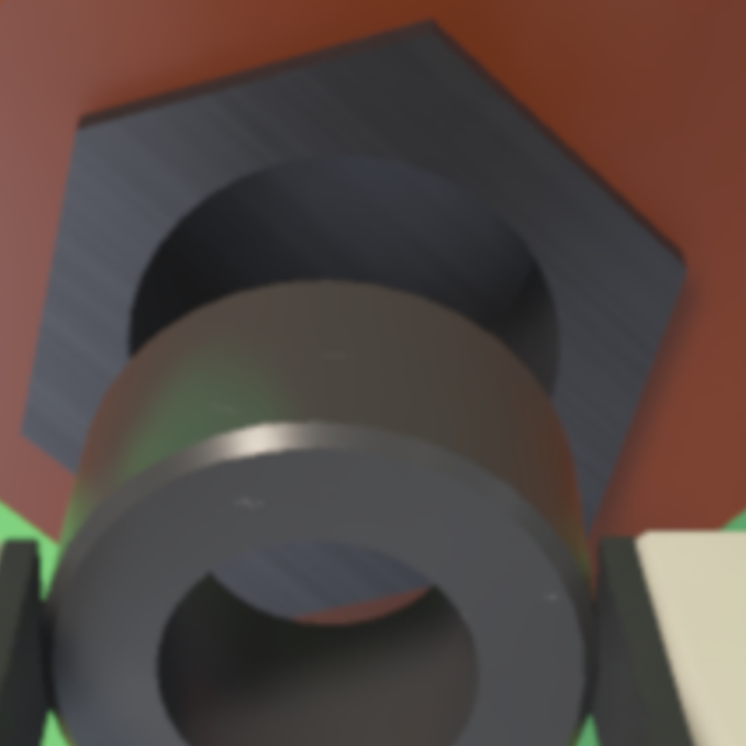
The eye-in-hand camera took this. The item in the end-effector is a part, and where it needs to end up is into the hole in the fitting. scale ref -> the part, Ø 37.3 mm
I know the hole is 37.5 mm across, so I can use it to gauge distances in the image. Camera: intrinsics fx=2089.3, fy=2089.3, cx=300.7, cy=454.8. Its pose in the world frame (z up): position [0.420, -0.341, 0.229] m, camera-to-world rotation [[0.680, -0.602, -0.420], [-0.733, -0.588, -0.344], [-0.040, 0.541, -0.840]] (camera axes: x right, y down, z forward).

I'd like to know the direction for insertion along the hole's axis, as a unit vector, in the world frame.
[0.00, 0.00, -1.00]
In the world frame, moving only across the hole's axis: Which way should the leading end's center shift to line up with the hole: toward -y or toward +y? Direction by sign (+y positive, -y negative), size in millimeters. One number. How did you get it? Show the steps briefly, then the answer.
Move to the right ≈ 0.7 mm, along [0.66, -0.75, 0.00]
Move further from the camera ≈ 2.9 mm, along [-0.75, -0.66, 0.00]
y: 0.7 × -0.75 + 2.9 × -0.66 = -2.4 mm
Final answer: -2.4
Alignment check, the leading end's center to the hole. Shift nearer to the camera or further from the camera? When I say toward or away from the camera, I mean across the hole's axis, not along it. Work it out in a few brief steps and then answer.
Leading end at (326, 506), hole at (343, 354)
Gap along the axis ≈ 27.8 mm
Pushed straight in, it lands at (336, 324)
Its miss has a component of 29.5 px nearer to the camera
Scale that way ≈ 10.1 px/mm
Offset = 29.5 / 10.1 = 2.9 mm
Final answer: further
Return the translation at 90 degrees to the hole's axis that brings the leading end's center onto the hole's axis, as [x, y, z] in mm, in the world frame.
[-1.7, -2.5, 0.0]
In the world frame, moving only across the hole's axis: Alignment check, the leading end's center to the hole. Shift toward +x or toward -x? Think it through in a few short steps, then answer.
Move to the right ≈ 0.7 mm, along [0.66, -0.75, 0.00]
Move further from the camera ≈ 2.9 mm, along [-0.75, -0.66, 0.00]
x: 0.7 × 0.66 + 2.9 × -0.75 = -1.7 mm
Final answer: -x
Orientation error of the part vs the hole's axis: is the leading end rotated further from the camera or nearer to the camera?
further
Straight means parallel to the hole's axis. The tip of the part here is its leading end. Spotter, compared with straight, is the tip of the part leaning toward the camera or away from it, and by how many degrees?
Away from the camera, 2°
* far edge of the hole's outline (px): (334, 531)
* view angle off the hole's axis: 30 deg
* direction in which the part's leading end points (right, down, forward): [0.04, -0.51, 0.86]
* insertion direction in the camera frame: [0.04, -0.54, 0.84]
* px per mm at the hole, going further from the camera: 10.0
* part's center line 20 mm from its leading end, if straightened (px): (317, 674)
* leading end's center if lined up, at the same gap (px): (334, 538)
